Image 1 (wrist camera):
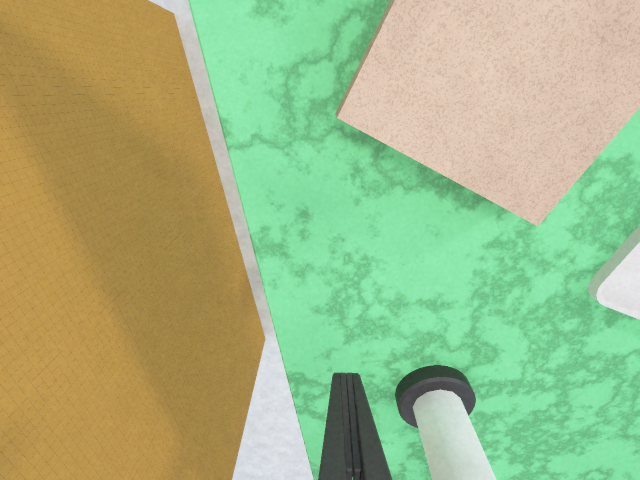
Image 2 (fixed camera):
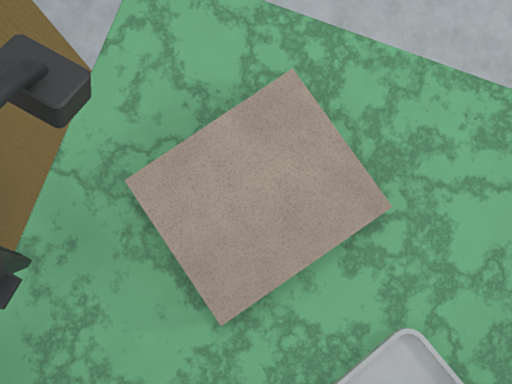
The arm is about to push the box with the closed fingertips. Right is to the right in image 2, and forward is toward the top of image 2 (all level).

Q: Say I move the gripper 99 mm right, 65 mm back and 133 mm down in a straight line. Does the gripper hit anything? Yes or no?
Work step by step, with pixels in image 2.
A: Path of the gripper's tip: [24, 260] to [174, 328]
Height above the table: 178 mm to 45 mm
Nothing is in the way.
Answer: No
